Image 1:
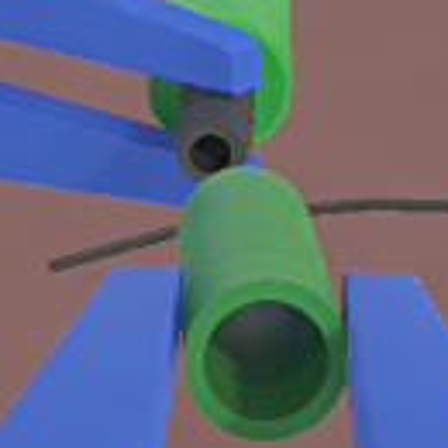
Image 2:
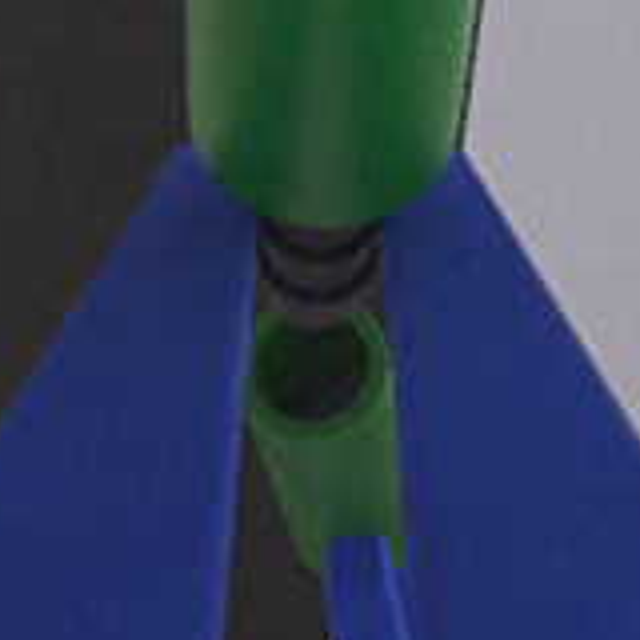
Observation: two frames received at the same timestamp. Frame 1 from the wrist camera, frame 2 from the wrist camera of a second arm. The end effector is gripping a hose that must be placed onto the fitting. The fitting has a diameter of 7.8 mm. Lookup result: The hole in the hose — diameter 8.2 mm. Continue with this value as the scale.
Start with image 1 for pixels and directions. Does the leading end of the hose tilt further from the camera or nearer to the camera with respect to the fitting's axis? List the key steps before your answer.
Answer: If it were straight, the hose would be seen about 24° from end-on
It's seen about 16° from end-on
Its back end leans 24 - 16 = 8° nearer to the camera, so its leading end points further from the camera
So: further
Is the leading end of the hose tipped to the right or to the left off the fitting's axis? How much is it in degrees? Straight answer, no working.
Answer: left, 3°
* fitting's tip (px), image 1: (210, 154)
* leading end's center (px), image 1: (243, 230)
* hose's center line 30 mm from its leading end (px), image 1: (265, 355)
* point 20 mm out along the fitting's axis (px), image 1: (200, 244)
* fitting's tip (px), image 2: (315, 283)
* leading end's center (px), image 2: (311, 364)
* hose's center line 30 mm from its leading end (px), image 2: (354, 513)
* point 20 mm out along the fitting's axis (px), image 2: (308, 426)
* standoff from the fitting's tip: 17.6 mm
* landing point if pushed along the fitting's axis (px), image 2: (318, 234)
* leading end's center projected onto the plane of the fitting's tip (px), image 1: (248, 152)
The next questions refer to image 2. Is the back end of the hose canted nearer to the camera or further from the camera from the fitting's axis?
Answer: further
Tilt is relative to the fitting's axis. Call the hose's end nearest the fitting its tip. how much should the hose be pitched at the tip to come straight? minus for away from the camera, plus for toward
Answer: -4°
